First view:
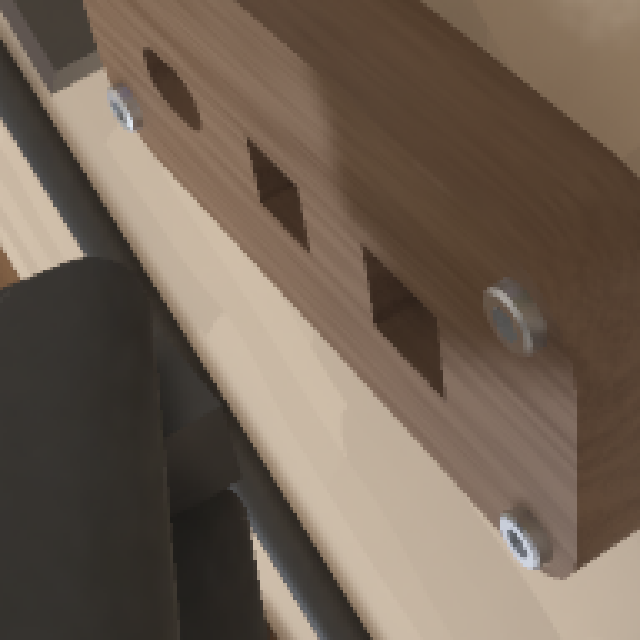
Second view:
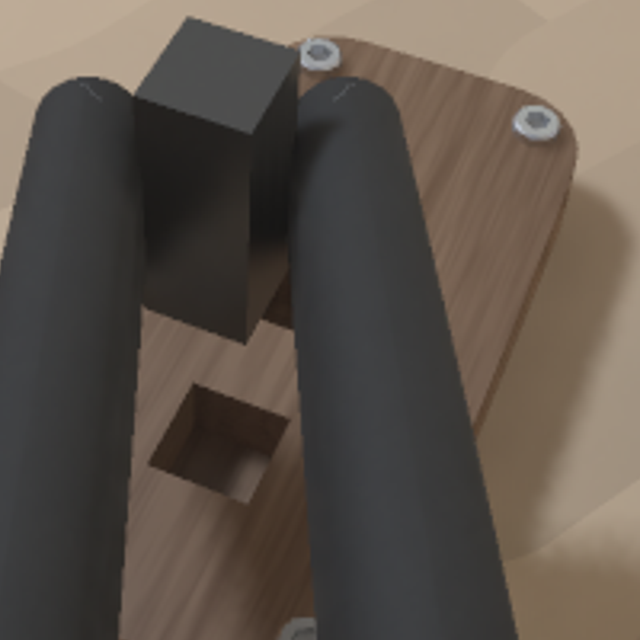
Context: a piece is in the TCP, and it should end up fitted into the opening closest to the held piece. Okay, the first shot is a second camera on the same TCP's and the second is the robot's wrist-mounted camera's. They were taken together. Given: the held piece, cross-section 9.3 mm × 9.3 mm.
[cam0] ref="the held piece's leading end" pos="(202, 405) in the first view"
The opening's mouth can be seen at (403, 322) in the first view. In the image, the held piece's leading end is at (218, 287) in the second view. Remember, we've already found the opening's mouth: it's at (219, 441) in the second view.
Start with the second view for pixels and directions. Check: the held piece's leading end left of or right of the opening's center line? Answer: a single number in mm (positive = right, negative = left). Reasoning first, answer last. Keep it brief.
Leading end at (218, 287), opening at (219, 441)
Gap along the axis ≈ 16.0 mm
Pushed straight in, it lands at (217, 392)
Its miss has a component of 2.3 px left
Scale that way ≈ 10.91 px/mm
Offset = 2.3 / 10.91 = 0.2 mm
Answer: -0.2
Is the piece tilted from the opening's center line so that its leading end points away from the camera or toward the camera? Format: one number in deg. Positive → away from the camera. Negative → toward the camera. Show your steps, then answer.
If it were straight, the piece would be seen about 38° from end-on
It's seen about 38° from end-on
Its tail end leans 38 - 38 = 0°
Answer: 0
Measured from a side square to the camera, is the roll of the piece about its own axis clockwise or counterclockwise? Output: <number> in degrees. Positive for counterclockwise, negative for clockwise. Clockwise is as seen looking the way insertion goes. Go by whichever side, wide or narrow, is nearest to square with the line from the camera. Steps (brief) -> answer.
Across its leading end, its midline runs from (168, 269) to (268, 304)
Square to the camera, that would run from (163, 286) to (272, 286)
So it's rolled about 24° clockwise
Answer: -24
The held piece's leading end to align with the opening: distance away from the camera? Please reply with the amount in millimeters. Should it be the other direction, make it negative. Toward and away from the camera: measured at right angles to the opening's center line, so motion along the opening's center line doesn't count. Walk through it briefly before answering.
The second view: leading end at (218, 287), opening at (219, 441)
The first view: leading end at (202, 405), opening at (403, 322)
Let g be the gap along the axis, d the offset away from the second view's camera, and s the offset to the right in the second view
s ≈ -0.2 mm
In the second view it looks 13.2 mm out along the axis: 0.53 g + 0.85 d = 13.2
In the first view it looks 16.7 mm out along the axis: 0.95 g + 0.28 d - 0.15 s = 16.7
Solving: g = 15.9 mm, d = 5.6 mm
Answer: -5.6
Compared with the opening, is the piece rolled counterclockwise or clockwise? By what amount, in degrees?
0°
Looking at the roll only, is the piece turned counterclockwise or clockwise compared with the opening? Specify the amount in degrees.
0°
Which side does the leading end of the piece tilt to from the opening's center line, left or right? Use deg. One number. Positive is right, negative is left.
0
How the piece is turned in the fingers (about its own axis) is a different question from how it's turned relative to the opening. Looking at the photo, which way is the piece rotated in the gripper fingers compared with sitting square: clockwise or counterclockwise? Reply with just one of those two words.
clockwise
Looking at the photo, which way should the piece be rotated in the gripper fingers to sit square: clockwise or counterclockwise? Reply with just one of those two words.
counterclockwise
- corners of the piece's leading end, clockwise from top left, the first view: (161, 331), (221, 404), (242, 478), (184, 405)
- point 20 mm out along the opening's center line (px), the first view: (182, 452)
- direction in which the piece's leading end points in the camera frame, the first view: [0.86, -0.48, 0.15]
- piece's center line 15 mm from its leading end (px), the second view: (218, 168)
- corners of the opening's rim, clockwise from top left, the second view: (192, 382), (291, 419), (247, 504), (146, 464)
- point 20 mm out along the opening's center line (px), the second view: (220, 310)
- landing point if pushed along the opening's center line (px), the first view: (371, 306)
